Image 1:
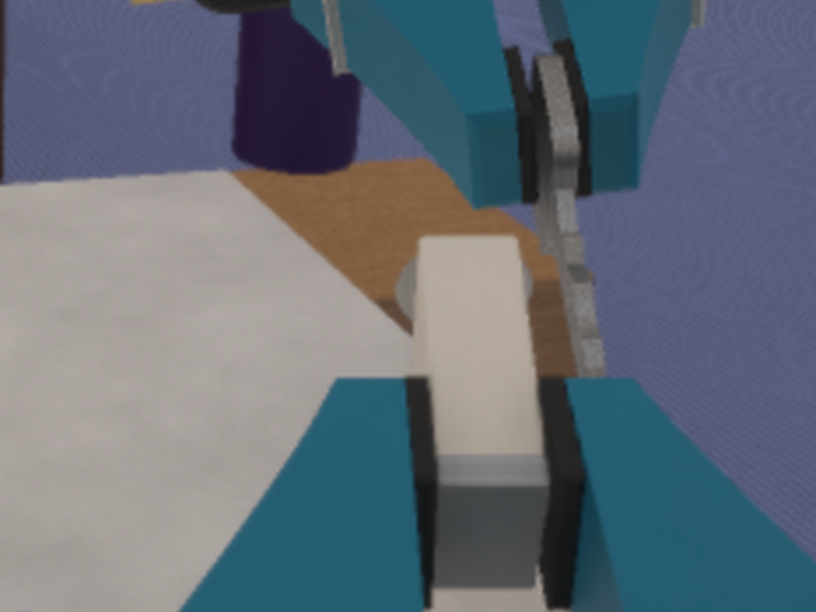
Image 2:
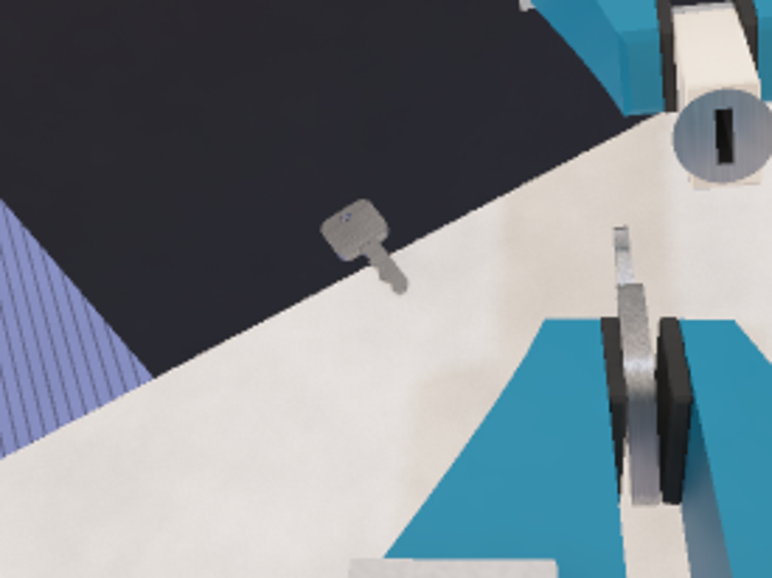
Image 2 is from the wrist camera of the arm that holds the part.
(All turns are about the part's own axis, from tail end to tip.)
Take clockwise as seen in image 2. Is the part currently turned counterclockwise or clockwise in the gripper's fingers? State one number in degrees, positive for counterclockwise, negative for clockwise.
5.7
